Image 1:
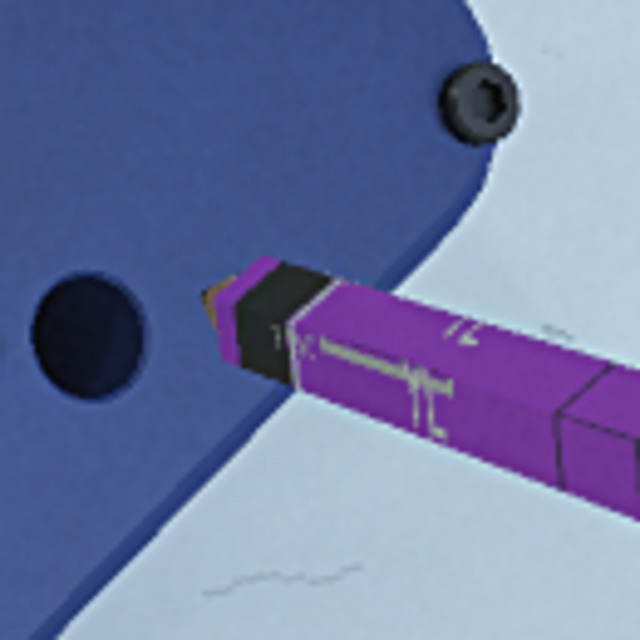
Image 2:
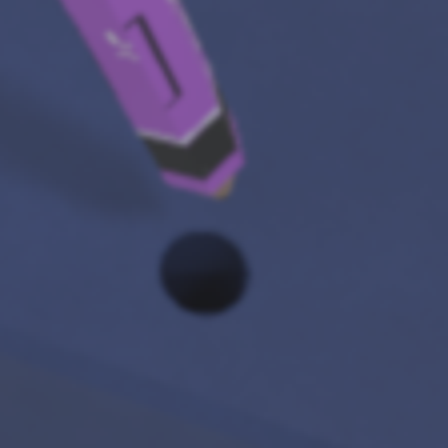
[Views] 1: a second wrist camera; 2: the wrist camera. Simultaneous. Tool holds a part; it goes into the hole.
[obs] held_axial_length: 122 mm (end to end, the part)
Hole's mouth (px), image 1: (90, 336)
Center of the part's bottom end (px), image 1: (206, 296)
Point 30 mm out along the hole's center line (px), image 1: (328, 273)
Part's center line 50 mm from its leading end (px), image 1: (587, 428)
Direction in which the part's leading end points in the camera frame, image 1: [-0.23, -0.26, 0.94]
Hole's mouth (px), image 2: (204, 271)
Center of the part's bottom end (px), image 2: (223, 195)
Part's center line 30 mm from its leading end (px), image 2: (149, 53)
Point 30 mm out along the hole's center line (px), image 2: (241, 144)
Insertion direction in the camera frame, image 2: [-0.01, 0.48, 0.88]
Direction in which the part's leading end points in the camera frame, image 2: [0.27, 0.45, 0.85]
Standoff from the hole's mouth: 1.69 cm
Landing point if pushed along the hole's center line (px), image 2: (203, 262)
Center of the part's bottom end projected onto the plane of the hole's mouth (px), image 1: (80, 330)

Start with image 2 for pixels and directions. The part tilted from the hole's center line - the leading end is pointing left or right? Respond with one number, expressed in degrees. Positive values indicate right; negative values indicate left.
15

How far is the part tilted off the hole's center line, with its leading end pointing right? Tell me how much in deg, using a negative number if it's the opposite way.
15

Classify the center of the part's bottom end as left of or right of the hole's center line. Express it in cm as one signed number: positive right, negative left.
-0.03

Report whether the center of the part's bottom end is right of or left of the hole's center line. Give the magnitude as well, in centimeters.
Left, 0.03 cm

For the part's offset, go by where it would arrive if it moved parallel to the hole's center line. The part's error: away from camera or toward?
Away from the camera.

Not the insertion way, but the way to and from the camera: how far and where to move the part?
0.8 mm closer to the camera

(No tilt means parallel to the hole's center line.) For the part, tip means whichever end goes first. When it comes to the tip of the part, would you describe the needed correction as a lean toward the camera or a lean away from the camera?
Toward

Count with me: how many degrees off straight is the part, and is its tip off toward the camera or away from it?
6 degrees, away from the camera.

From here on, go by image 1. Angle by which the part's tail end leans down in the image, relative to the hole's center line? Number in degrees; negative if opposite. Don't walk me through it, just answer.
12
